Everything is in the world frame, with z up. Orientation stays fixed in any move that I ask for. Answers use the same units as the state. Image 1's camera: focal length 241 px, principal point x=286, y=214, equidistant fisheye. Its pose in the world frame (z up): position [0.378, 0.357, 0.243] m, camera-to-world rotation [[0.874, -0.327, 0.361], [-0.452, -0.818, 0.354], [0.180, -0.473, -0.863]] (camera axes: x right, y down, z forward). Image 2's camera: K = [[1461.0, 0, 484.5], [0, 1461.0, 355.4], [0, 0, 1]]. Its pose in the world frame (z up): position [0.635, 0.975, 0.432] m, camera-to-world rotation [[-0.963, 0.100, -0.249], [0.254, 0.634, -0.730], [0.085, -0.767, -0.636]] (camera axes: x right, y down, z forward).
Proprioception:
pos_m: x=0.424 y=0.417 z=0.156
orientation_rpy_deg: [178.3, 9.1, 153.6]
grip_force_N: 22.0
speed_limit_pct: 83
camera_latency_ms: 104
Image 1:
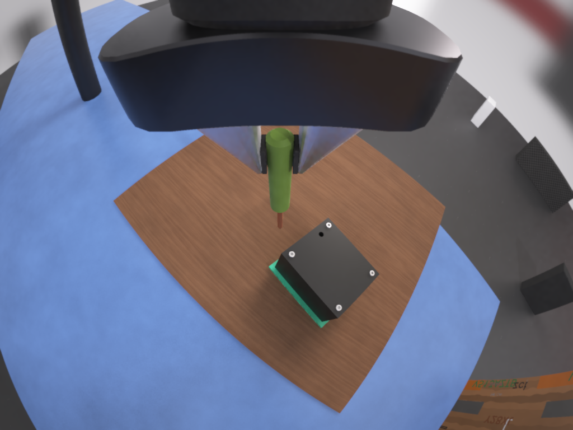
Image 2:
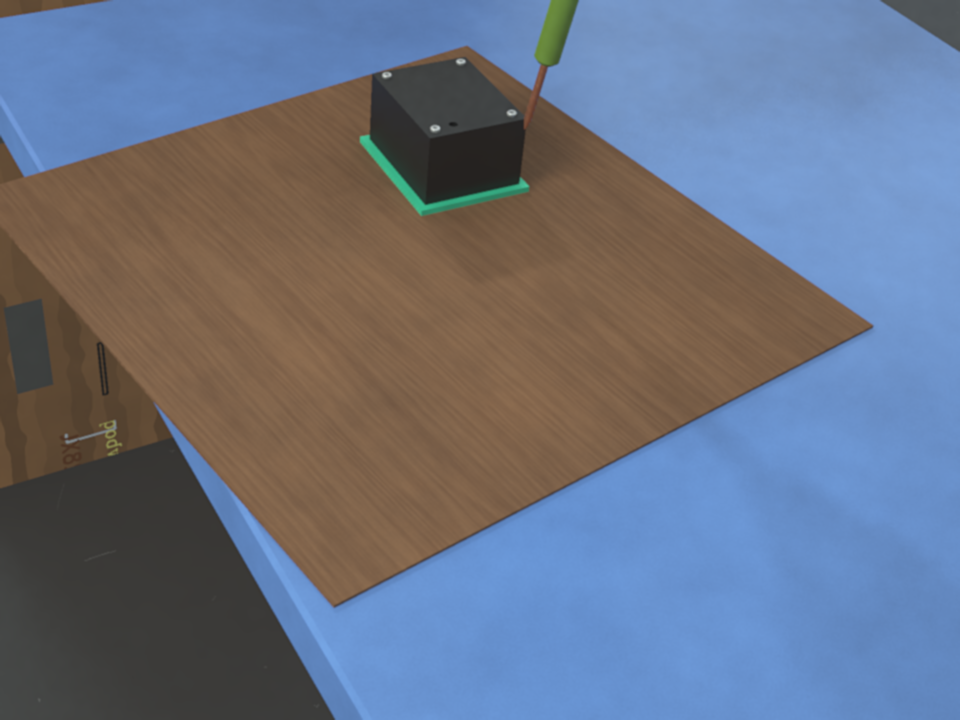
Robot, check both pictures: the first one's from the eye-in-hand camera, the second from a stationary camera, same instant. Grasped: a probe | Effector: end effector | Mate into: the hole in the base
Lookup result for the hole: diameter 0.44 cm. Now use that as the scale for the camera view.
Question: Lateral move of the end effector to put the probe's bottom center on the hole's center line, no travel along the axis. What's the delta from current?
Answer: x=0.030 y=-0.015 z=0.000

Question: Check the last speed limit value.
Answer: 83%
